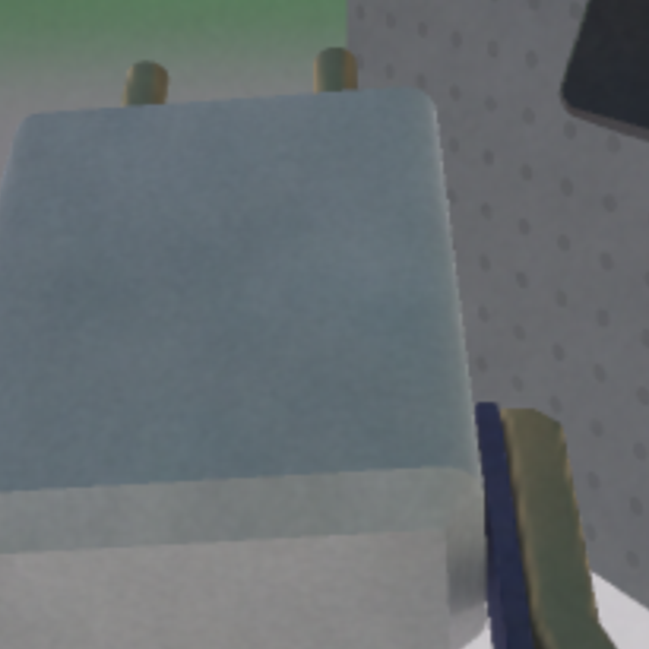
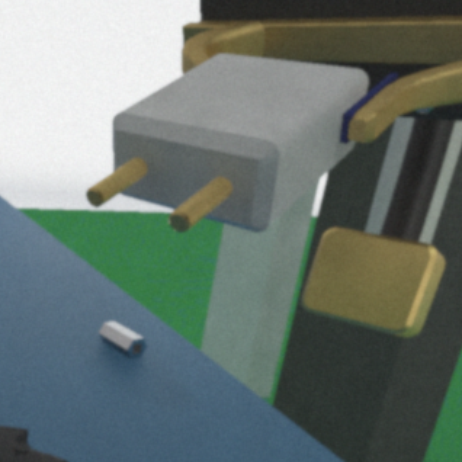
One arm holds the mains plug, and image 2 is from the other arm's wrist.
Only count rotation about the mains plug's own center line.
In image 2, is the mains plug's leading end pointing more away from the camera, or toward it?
toward
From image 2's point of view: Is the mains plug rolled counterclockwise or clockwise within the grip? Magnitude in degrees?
clockwise, 5 deg
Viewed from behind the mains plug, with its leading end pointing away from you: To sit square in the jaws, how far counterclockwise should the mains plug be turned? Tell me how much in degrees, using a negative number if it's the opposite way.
-5
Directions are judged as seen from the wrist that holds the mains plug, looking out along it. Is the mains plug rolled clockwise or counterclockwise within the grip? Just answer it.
counterclockwise
